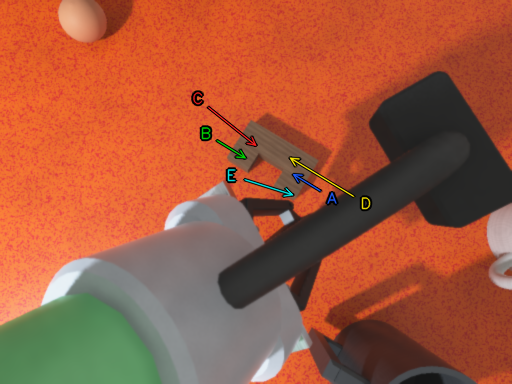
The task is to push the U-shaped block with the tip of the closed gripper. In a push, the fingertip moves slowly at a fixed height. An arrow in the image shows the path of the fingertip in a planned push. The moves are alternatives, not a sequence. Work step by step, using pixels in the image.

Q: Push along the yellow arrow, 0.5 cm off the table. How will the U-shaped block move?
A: Center of mass: (273, 158)
Path: (353, 196) to (290, 158)
Looking along the push, its line passes 1.0 cm right of the center of mass.
Pushing on the right turns it counterclockwise.
Answer: It slides, and turns counterclockwise by about 5° (seen from above).

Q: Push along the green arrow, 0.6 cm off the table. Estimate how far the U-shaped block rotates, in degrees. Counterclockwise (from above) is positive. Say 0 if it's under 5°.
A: Center of mass: (273, 158)
Path: (217, 140) to (245, 157)
Looking along the push, its line passes 1.3 cm right of the center of mass.
Pushing on the right turns it counterclockwise.
Answer: 10

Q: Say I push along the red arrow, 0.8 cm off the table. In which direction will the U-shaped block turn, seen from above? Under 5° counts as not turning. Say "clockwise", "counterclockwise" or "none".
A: Center of mass: (273, 158)
Path: (208, 107) to (255, 145)
Looking along the push, its line passes 0.1 cm right of the center of mass.
That leaves almost no lever to turn it.
Answer: none
